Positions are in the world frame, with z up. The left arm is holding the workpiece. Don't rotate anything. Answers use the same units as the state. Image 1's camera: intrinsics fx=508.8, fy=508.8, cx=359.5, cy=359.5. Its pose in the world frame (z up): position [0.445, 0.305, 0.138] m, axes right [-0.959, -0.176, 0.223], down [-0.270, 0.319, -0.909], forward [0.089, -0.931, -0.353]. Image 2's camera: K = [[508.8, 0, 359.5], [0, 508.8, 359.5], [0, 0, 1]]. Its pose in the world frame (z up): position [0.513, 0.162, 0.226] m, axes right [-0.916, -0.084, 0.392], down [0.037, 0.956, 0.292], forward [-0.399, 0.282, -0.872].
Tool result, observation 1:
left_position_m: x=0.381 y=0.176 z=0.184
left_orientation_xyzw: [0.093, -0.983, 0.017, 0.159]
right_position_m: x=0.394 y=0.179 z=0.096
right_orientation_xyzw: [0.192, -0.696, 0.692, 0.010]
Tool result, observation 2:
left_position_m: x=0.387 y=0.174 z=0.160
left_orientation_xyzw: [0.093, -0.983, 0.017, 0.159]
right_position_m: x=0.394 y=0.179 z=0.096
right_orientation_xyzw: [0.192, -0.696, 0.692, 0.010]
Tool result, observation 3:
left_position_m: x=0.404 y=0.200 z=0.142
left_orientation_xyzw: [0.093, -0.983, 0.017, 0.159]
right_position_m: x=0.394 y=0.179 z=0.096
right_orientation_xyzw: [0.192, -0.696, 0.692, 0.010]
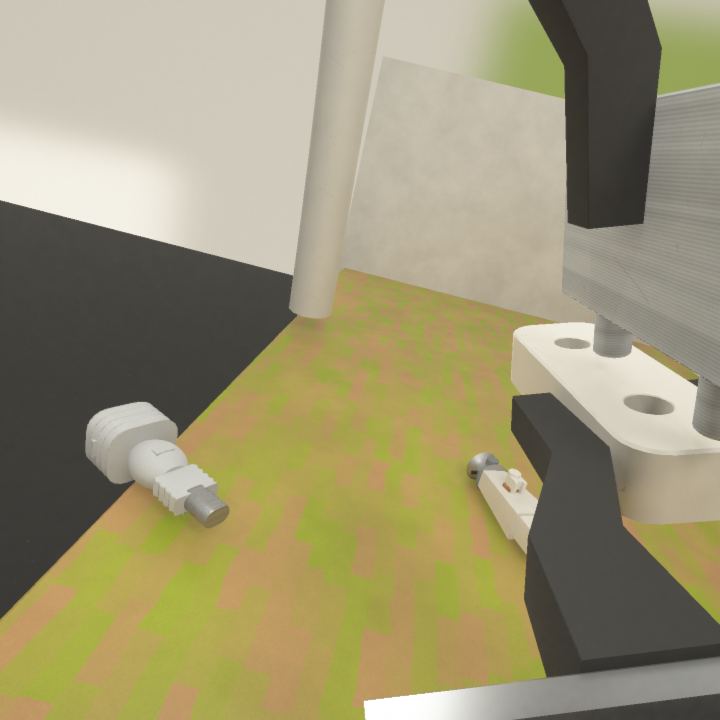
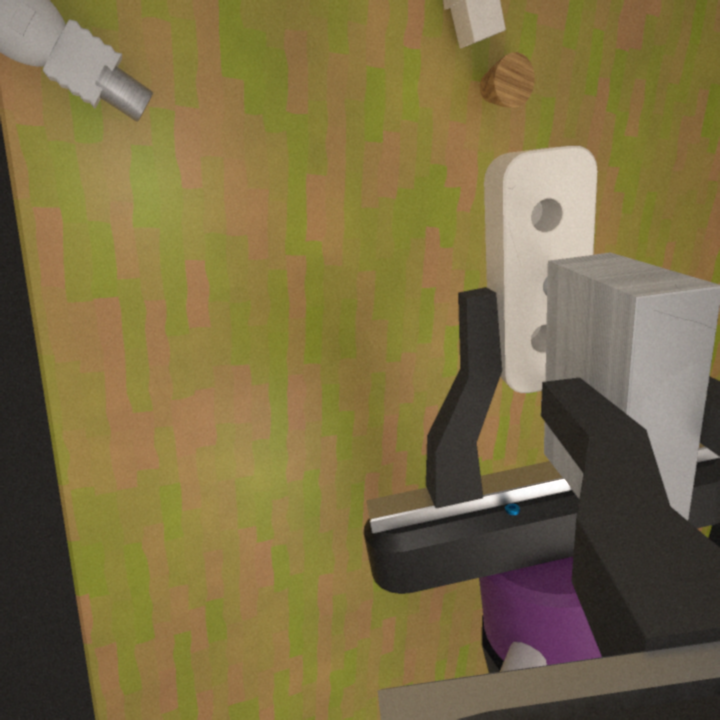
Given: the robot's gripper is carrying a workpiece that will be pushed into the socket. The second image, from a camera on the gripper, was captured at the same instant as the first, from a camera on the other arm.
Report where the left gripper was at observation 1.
x=0.381 y=0.176 z=0.184
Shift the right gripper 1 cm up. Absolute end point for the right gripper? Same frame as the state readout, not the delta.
x=0.394 y=0.179 z=0.106
